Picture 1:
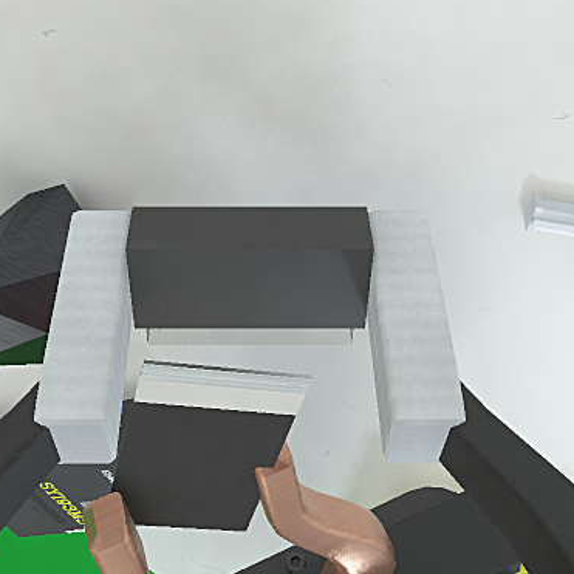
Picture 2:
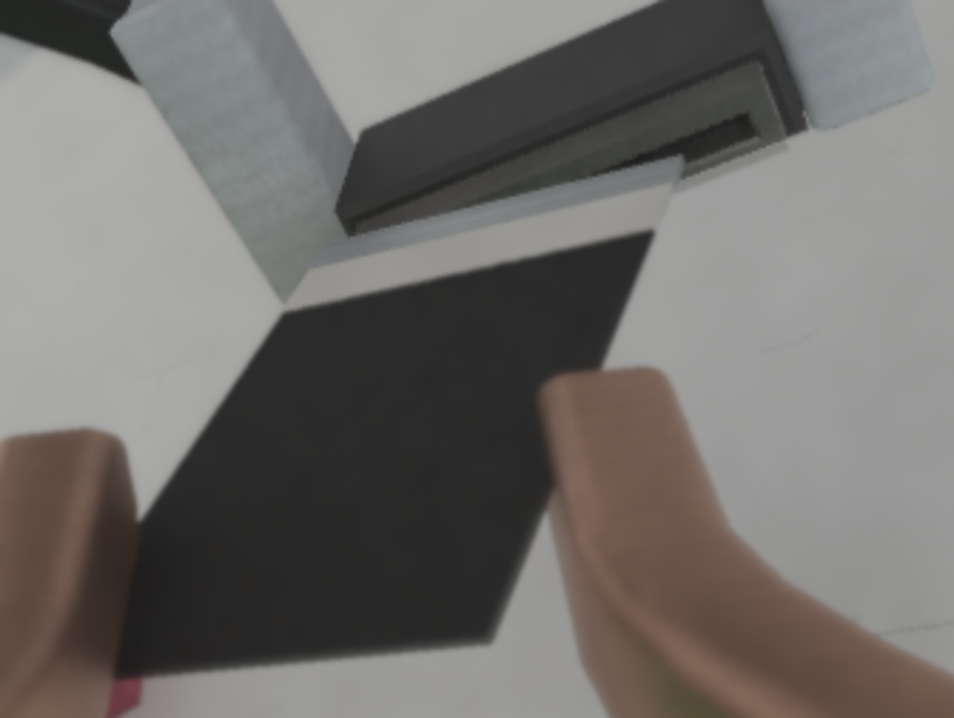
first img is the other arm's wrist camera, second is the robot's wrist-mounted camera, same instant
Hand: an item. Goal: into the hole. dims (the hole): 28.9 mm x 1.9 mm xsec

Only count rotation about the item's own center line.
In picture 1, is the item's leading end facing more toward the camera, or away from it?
toward

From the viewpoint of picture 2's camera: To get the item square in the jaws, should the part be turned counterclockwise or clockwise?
clockwise

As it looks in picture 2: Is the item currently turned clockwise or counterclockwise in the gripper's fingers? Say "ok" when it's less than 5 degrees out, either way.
counterclockwise
